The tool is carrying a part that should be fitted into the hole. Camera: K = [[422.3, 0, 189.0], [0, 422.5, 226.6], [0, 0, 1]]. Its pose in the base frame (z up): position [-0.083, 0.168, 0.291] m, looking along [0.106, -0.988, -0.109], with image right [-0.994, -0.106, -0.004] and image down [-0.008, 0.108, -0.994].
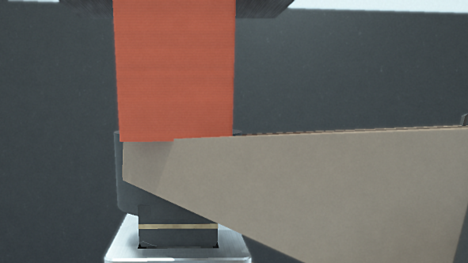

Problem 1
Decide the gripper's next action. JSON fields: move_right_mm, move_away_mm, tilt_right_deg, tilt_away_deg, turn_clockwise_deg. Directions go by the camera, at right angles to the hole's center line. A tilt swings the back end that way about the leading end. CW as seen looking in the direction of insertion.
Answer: {"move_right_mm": 0.0, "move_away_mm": 0.0, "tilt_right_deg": 0, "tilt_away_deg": 1, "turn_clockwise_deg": 0}

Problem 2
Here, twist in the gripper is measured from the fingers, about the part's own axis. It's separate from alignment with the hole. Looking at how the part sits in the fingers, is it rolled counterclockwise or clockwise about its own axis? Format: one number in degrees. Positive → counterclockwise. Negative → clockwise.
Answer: 30

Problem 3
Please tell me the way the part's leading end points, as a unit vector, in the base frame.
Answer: [0.02, -0.18, -0.98]

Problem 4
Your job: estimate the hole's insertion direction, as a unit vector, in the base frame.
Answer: [0.02, -0.17, -0.98]

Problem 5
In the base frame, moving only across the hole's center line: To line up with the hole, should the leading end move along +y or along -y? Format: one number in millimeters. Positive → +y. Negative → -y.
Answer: 0.0

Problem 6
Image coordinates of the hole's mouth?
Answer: [179, 229]

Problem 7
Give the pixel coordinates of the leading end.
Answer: [179, 228]

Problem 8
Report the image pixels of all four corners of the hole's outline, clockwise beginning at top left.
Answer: [148, 215], [211, 215], [219, 248], [137, 248]

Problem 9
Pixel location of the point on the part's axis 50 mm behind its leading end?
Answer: [177, 23]

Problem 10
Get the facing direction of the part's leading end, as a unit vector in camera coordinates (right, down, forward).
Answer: [0.00, 0.96, 0.29]

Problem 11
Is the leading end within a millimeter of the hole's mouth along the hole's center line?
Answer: Yes

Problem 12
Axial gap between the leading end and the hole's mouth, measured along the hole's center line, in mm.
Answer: 0.3 mm

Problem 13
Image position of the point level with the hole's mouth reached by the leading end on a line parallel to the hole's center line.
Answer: [179, 230]

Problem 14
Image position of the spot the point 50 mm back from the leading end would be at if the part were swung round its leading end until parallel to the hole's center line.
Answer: [177, 23]

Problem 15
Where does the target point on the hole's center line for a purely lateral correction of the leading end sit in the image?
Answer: [179, 228]
